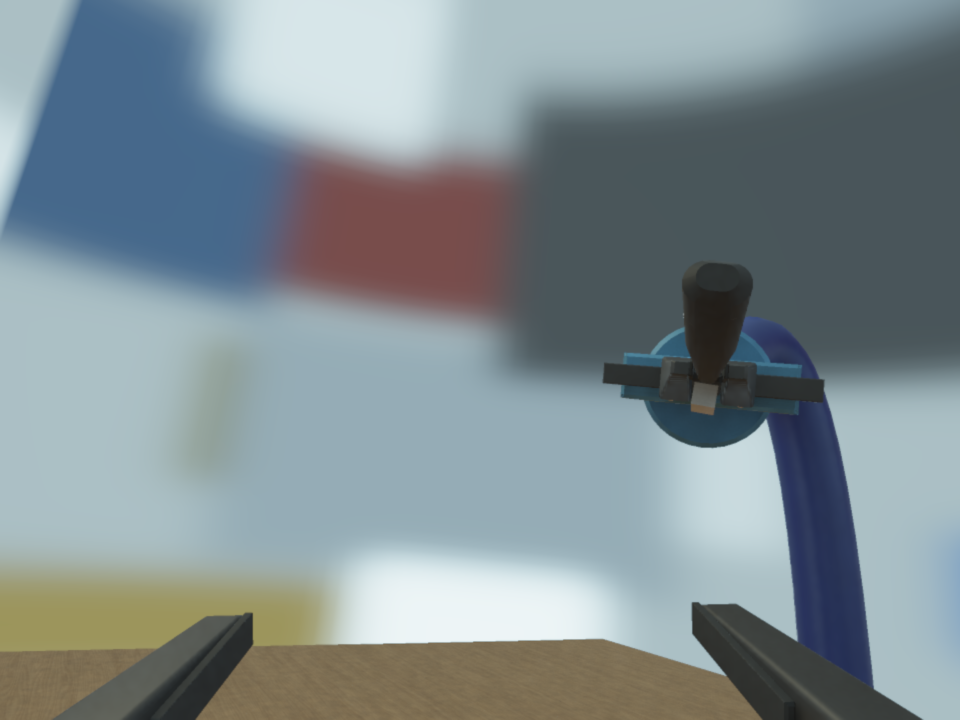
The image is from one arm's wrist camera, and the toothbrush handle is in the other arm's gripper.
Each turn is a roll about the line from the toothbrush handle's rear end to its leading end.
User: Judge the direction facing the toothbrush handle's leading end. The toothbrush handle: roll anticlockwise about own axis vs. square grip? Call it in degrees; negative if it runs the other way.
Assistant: -5

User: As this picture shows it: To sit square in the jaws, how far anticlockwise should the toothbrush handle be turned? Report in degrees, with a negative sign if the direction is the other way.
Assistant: 5
